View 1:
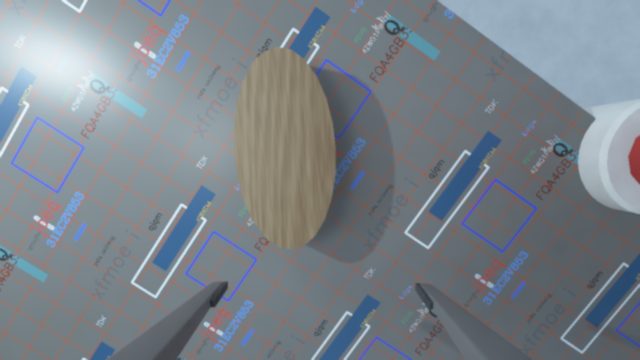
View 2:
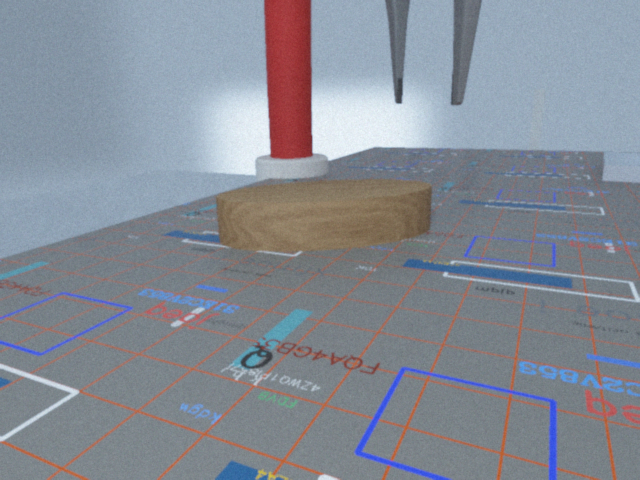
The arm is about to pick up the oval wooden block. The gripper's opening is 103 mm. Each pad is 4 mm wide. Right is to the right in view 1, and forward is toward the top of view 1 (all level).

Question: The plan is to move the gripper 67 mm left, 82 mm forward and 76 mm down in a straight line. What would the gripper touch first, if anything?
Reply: The oval wooden block
